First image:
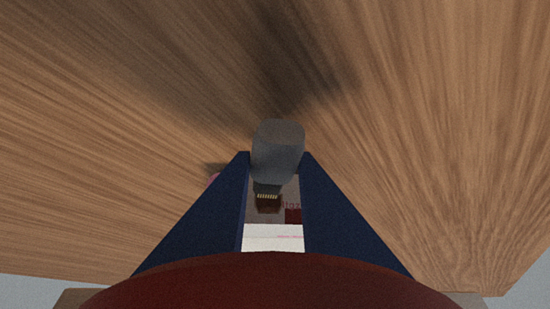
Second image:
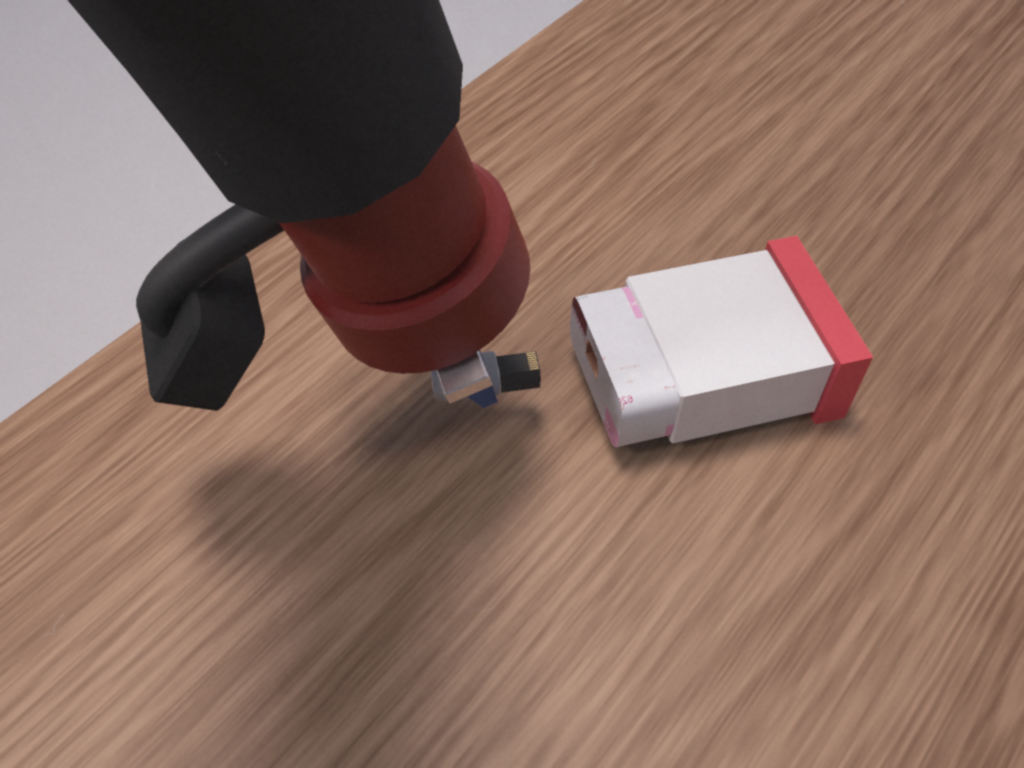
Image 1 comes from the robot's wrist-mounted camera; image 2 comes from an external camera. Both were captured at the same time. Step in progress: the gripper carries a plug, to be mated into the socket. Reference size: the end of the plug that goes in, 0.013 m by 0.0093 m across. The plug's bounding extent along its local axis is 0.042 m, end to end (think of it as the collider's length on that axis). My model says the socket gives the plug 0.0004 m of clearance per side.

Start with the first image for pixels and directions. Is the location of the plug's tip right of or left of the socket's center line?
Left
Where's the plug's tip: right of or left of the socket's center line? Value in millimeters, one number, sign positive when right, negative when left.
-1.1
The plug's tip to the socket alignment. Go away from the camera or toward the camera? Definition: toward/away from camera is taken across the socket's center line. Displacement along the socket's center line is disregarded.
Away
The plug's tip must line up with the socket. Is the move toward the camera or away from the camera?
Away
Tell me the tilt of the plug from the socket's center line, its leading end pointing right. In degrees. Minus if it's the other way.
-6
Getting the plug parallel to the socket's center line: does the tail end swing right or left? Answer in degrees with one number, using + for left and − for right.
6
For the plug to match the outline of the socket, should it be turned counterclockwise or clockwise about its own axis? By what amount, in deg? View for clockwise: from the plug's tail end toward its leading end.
0°
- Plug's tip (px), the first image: (266, 189)
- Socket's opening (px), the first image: (268, 203)
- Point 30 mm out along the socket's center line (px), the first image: (269, 176)
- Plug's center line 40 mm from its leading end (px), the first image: (281, 134)
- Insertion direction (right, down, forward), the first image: [-0.04, 0.56, 0.83]
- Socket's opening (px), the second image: (592, 358)
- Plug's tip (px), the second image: (537, 367)
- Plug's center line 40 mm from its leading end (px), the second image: (436, 380)
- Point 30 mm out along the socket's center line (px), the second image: (519, 373)
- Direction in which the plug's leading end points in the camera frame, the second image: [0.99, -0.13, 0.10]
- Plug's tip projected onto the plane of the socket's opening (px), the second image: (593, 355)
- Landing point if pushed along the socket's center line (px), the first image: (266, 208)
